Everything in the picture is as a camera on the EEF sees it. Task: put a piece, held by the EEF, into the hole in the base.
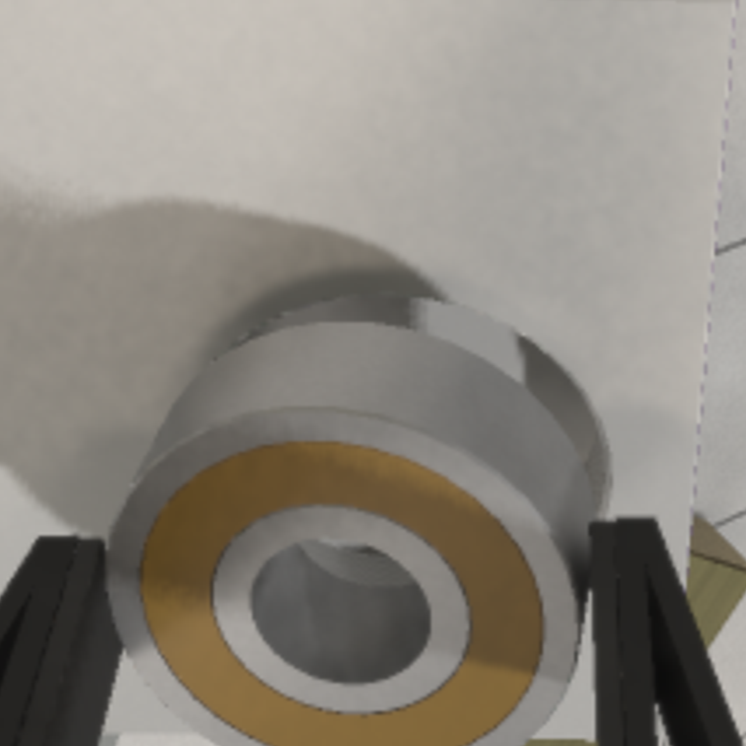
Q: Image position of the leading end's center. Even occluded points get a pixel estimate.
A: [372, 518]

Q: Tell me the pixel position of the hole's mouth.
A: [393, 480]

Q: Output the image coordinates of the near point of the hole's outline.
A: [412, 301]

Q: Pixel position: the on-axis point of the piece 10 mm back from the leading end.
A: [348, 588]

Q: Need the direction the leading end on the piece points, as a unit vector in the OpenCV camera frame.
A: [0.11, -0.53, 0.84]

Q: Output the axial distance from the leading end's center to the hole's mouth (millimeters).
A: 13.8

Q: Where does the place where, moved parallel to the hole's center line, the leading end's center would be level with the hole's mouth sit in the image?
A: [382, 426]

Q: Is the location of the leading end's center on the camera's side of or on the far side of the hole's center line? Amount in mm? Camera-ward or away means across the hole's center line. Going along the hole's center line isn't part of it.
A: 6.0 mm to the camera's side

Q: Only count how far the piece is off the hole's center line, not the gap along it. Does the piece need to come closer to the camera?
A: No.

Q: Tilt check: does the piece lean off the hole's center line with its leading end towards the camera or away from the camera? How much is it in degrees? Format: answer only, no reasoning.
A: 1° away

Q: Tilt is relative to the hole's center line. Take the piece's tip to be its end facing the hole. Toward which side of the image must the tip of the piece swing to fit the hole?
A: Left

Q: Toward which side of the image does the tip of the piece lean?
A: Right

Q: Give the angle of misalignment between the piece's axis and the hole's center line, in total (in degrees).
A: 8
